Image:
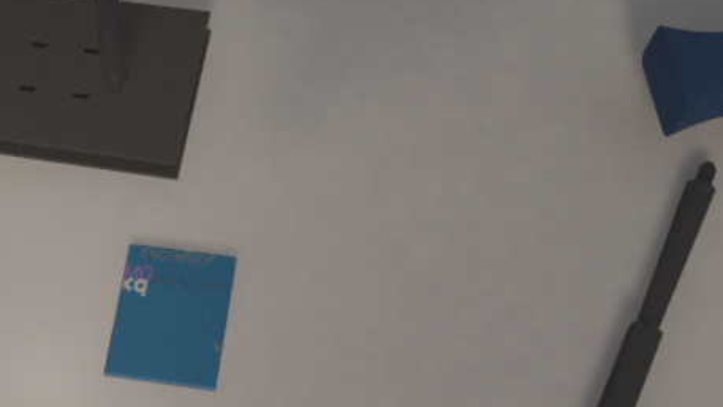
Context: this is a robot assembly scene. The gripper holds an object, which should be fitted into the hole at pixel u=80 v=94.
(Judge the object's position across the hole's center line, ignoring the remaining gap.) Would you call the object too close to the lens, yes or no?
Yes

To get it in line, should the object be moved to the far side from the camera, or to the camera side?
To the far side from the camera, 6.2 mm.

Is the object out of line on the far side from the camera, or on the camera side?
On the camera side, 6.2 mm.

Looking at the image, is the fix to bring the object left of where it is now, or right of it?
The fix is to bring it left.

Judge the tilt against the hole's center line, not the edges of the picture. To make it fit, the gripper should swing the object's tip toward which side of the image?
Right
